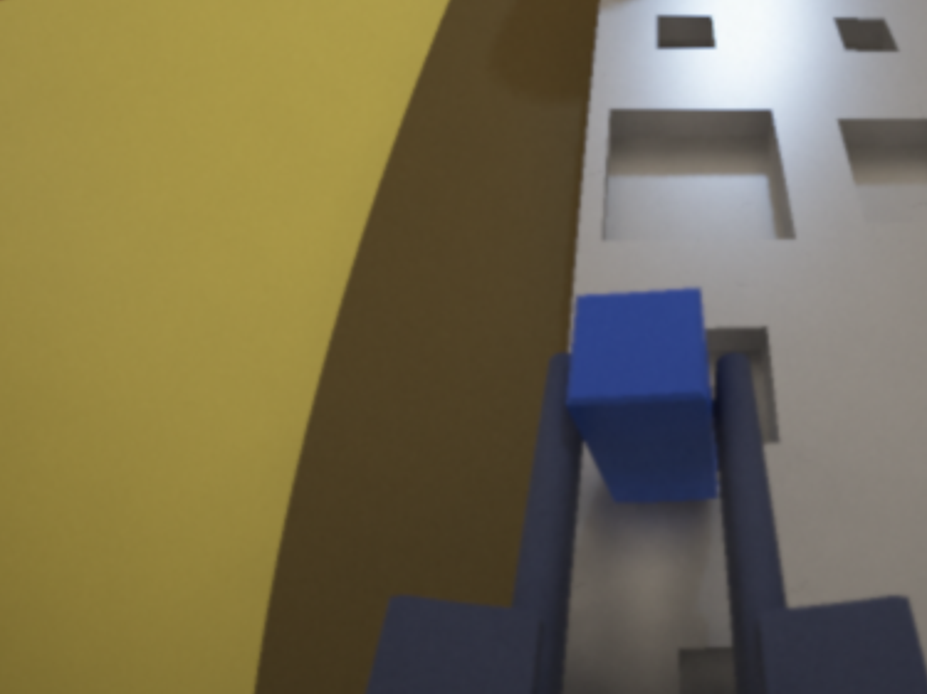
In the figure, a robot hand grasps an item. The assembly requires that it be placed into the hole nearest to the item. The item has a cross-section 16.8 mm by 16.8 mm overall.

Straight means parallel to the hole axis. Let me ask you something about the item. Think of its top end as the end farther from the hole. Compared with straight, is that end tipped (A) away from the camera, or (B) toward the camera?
A
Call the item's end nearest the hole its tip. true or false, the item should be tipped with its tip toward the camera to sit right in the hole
false
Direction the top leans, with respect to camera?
Away from the camera.
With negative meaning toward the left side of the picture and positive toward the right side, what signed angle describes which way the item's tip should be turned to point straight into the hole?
-7°
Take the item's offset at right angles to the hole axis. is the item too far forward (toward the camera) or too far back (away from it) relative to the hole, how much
too far forward, 16 mm
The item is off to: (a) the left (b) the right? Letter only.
a
